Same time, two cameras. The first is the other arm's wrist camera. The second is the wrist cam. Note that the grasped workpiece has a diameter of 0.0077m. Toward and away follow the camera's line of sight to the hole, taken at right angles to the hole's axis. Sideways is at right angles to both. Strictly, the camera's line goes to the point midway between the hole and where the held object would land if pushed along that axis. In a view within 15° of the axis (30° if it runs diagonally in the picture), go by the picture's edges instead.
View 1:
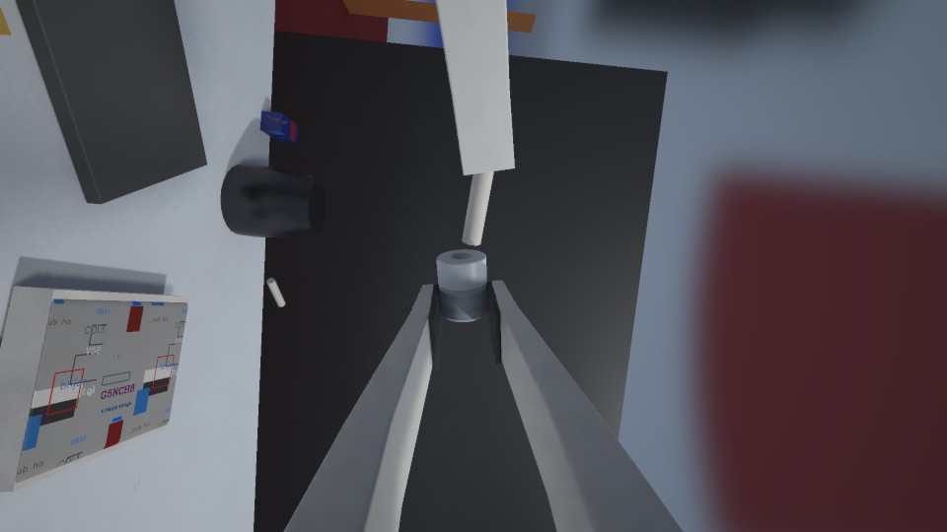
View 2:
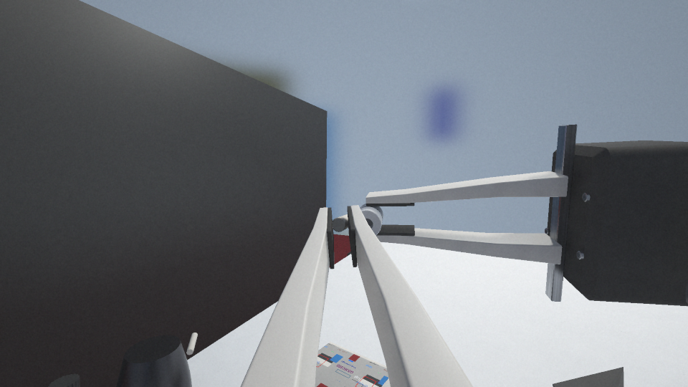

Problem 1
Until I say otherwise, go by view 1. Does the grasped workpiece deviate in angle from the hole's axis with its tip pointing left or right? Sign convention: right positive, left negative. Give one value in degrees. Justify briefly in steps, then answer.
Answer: Tip at (471,243)
20 mm back along its center line: (479,193)
If it were straight, that would be at (468,193)
The difference has a component of 10.9 px right
At about 2.58 px/mm, that's 10.9 / 2.58 = 4.2 mm
Its tail end leans asin(4.2 / 20) = 12° that way, so its tip points left
Answer: -12
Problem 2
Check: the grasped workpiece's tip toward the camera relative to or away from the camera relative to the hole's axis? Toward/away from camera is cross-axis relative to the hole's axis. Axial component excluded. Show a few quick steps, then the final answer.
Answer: View 1: tip at (471,243), hole at (461,256)
View 2: tip at (350,219), hole at (366,224)
Let g be the gap along the axis, d the offset away from view 1's camera, and s the offset to the right in view 1
s ≈ 4.1 mm
In view 1 it looks 5.1 mm out along the axis: 0.96 g + 0.29 d = 5.1
In view 2 it looks -11.1 mm across the axis (right is positive): -0.93 d - 0.36 s = -11.1
Solving: g = 2.2 mm, d = 10.3 mm
Answer: away
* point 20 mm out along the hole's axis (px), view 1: (458,203)
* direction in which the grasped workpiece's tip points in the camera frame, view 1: [-0.17, 0.93, 0.32]
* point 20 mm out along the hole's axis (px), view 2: (363,234)
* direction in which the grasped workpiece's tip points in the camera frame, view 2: [0.18, 0.01, 0.98]
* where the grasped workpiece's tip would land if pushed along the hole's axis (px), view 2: (351,218)
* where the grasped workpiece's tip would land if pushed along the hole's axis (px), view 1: (471,248)
